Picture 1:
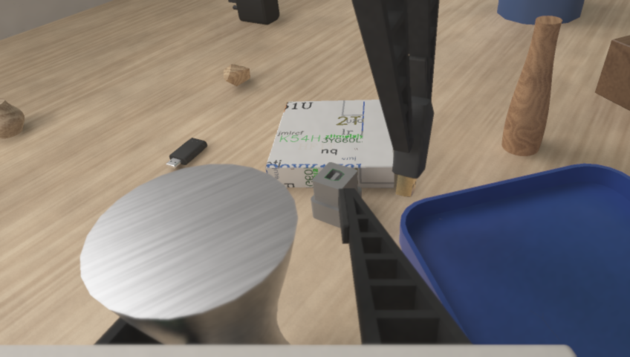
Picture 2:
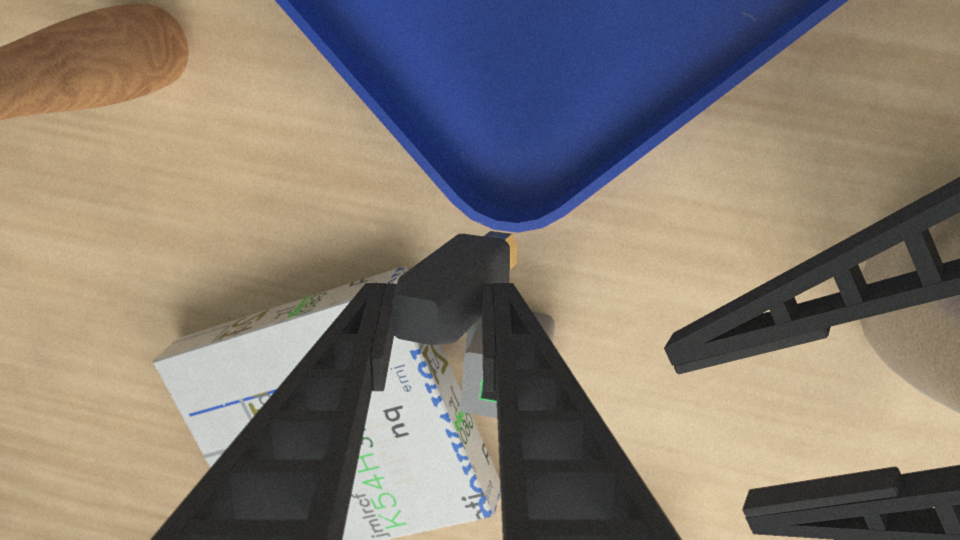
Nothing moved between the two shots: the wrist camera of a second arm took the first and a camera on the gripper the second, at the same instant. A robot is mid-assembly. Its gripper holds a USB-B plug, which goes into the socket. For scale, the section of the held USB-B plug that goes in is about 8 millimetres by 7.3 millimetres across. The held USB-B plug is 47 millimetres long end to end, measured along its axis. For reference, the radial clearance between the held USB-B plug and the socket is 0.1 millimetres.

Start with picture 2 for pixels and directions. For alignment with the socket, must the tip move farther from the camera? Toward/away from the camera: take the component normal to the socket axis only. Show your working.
Picture 2: tip at (501, 246), socket at (497, 388)
Picture 1: tip at (405, 192), socket at (334, 175)
Let g be the gap along the axis, d the offset away from picture 2's camera, and s the offset to the right in picture 2
s ≈ -11.7 mm
In picture 2 it looks -31.7 mm out along the axis: 0.51 g + 0.86 d + 0.04 s = -31.7
In picture 1 it looks -11.1 mm out along the axis: 0.79 g + 0.45 d - 0.41 s = -11.1
Solving: g = 0.9 mm, d = -36.8 mm
Final answer: Yes
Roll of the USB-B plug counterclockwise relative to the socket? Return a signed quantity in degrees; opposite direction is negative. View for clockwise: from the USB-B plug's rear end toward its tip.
4
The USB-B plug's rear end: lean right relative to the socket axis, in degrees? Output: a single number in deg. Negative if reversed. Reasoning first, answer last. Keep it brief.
Tip at (501, 246)
30 mm back along its center line: (450, 290)
If it were straight, that would be at (477, 296)
The difference has a component of 28.4 px left
At about 4.84 px/mm, that's 28.4 / 4.84 = 5.9 mm
Its rear end leans asin(5.9 / 30) = 11° that way, so its tip points right
Final answer: -11
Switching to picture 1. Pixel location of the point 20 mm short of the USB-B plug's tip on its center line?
(410, 155)
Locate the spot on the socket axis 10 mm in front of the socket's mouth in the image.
(333, 159)
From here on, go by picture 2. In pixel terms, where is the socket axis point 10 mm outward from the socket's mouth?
(490, 408)
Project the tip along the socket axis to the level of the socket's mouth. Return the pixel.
(501, 245)
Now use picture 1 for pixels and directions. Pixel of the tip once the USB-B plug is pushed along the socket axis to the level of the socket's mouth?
(405, 194)
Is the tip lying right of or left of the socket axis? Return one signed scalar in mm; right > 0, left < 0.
35.1
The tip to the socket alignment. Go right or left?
Left
